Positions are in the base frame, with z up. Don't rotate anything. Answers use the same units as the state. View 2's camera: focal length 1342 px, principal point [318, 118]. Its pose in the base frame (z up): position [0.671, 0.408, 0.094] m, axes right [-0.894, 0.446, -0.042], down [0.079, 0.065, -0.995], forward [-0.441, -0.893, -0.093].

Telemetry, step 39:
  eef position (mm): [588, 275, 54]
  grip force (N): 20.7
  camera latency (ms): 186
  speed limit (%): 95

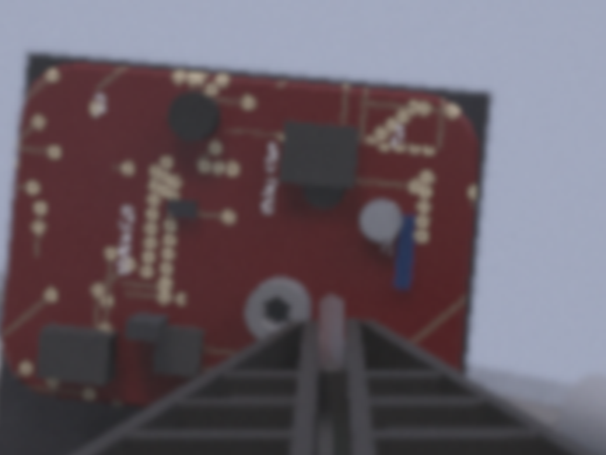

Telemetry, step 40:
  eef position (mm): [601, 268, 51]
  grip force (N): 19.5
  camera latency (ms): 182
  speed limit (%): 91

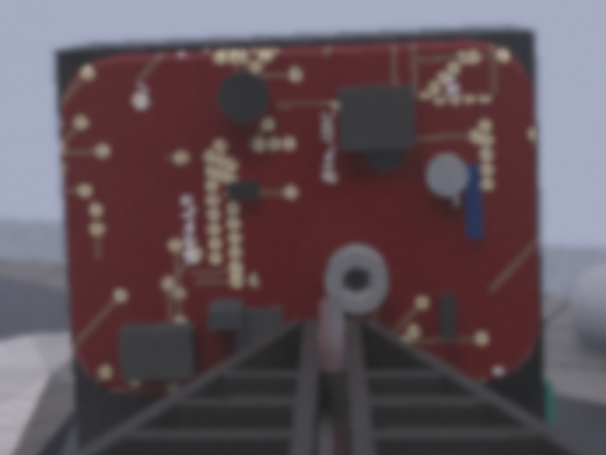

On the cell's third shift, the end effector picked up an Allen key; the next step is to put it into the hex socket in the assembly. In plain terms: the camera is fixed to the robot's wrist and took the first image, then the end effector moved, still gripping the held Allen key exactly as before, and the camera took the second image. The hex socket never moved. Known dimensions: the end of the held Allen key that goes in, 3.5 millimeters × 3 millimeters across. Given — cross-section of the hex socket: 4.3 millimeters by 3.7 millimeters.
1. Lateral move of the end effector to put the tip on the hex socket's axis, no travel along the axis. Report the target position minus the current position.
[-3, 2, 2]

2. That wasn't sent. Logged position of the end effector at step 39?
[588, 275, 54]
